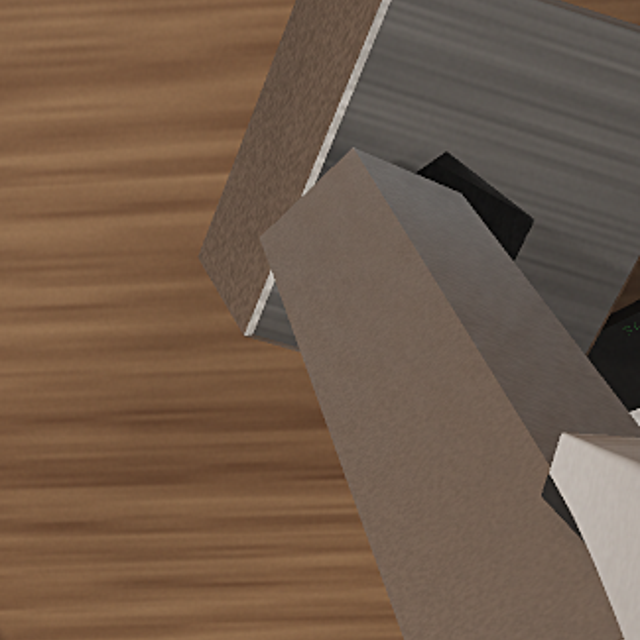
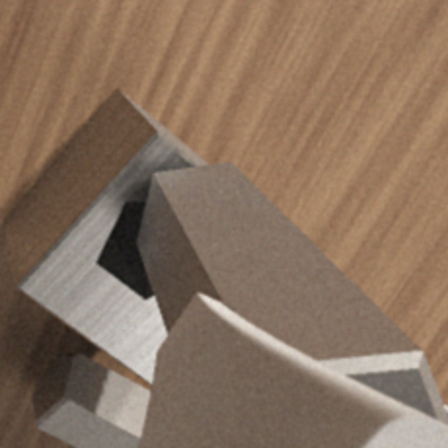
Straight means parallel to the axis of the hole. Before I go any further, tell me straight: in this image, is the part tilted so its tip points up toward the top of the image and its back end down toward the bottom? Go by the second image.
No
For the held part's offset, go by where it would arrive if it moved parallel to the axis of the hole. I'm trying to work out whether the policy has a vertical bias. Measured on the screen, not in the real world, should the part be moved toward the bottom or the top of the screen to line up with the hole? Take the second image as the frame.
Bottom
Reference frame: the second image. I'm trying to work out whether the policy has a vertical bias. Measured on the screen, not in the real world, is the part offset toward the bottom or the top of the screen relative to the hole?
Top
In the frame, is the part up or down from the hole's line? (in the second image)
It's up from the line in the frame.
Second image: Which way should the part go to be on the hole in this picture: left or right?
left
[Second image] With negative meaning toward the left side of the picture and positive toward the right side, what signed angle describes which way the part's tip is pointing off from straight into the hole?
+7°
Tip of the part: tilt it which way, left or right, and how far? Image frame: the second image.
7° to the left
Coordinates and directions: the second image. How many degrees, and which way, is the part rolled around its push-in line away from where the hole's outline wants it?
12° counterclockwise.
